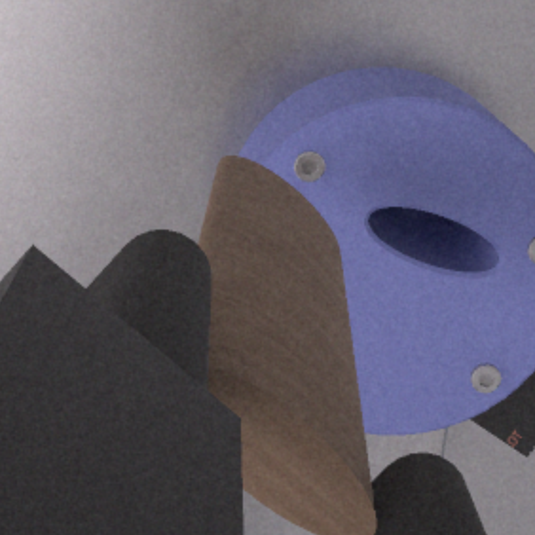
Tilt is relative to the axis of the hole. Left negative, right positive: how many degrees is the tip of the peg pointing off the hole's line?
2.5°
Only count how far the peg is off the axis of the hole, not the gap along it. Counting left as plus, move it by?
-35.7 mm
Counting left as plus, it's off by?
35.7 mm
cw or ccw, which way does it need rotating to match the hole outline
ccw
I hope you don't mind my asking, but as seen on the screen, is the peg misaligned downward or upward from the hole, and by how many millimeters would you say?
Upward, 15.8 mm
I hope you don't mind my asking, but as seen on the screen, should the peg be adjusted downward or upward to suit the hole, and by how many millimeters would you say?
Downward, 15.8 mm
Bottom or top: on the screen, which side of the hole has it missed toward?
top
